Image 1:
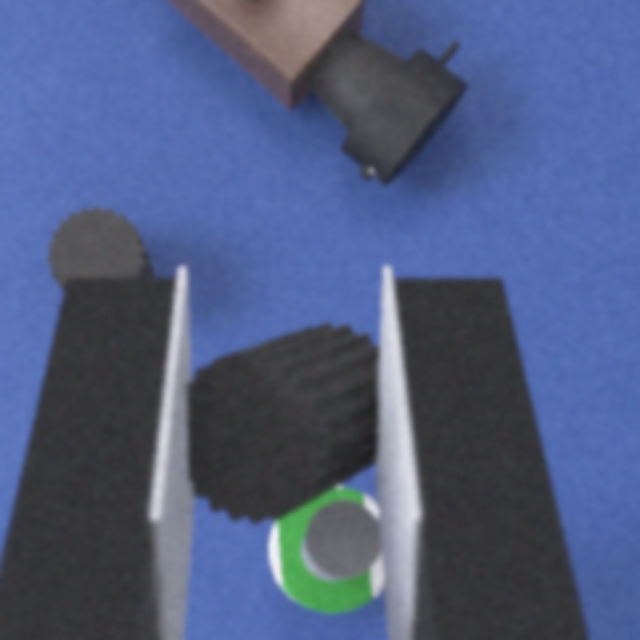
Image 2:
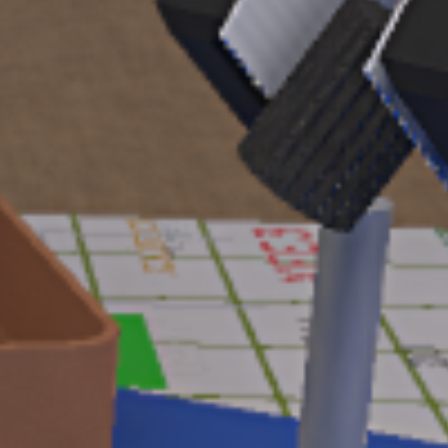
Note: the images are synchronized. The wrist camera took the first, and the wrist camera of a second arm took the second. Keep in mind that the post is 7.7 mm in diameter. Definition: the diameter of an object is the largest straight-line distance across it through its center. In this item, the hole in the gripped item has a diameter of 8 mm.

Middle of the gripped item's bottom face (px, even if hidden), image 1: (335, 398)
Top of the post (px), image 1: (344, 538)
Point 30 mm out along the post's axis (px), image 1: (357, 526)
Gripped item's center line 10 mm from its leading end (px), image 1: (292, 418)
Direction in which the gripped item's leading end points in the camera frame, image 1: [0.40, -0.17, 0.90]
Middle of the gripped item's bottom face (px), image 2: (294, 188)
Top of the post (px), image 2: (357, 201)
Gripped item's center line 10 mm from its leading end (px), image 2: (351, 112)
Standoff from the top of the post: 4 mm
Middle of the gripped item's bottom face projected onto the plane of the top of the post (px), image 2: (290, 224)
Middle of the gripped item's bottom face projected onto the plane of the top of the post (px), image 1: (334, 403)
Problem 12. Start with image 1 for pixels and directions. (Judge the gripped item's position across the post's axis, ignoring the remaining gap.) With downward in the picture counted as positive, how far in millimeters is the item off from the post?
-13 mm
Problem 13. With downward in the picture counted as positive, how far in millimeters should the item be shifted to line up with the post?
+13 mm
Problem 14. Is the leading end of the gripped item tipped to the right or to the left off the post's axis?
Right
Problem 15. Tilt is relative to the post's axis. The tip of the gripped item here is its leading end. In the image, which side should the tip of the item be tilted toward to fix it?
Left
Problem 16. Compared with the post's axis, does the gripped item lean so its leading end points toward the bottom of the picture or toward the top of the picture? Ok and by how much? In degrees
17 degrees up
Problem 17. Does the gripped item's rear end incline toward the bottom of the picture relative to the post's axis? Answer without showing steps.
Yes
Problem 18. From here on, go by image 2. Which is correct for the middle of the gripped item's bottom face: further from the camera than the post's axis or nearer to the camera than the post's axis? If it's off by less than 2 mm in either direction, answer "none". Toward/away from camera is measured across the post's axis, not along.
Nearer
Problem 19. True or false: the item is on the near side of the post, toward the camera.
True
